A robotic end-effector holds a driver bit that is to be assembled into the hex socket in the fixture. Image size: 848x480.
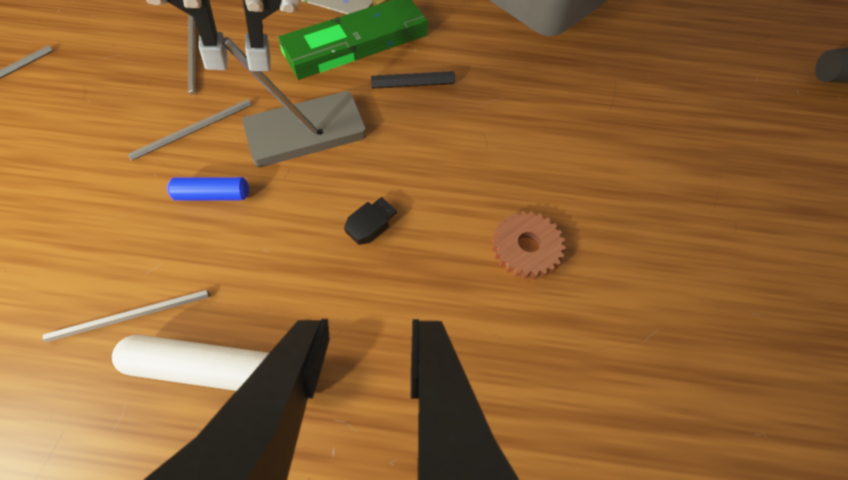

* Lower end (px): (314, 131)
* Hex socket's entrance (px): (320, 131)
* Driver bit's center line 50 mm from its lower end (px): (267, 83)
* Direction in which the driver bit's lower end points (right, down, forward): [0.33, 0.34, 0.88]
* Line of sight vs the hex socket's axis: 42 deg
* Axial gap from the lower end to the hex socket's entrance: 0.0019 m
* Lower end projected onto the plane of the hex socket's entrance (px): (314, 133)
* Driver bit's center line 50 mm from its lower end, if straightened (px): (298, 71)
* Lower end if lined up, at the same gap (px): (319, 129)
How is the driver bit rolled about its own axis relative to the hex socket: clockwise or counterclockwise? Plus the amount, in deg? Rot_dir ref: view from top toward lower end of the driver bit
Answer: Hard to tell from this view: somewhere between 23 deg clockwise and 18 deg counterclockwise. A closer look or another angle would help.
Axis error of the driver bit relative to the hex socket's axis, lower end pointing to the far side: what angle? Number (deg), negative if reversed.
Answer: 0
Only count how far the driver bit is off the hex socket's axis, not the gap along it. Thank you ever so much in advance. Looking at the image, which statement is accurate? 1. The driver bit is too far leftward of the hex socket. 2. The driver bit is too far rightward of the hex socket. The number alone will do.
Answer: 1
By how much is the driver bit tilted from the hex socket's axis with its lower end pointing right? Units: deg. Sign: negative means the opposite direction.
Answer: 22
